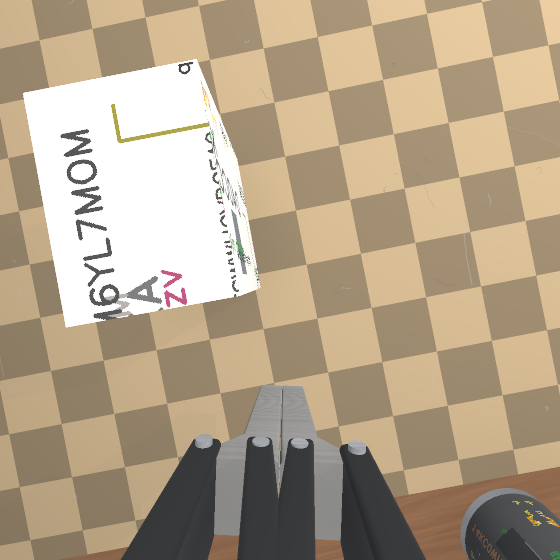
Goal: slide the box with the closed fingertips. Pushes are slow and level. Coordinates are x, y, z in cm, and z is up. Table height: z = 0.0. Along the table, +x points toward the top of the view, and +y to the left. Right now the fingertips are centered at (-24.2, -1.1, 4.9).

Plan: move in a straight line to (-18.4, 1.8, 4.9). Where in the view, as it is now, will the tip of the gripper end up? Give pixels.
(214, 274)

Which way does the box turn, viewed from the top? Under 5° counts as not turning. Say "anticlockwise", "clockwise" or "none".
none

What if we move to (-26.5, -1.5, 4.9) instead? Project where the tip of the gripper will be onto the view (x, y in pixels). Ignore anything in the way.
(292, 461)

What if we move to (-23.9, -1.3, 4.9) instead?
(286, 402)

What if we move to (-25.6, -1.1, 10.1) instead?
(278, 534)

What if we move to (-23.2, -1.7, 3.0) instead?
(295, 373)

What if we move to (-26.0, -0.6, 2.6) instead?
(273, 426)
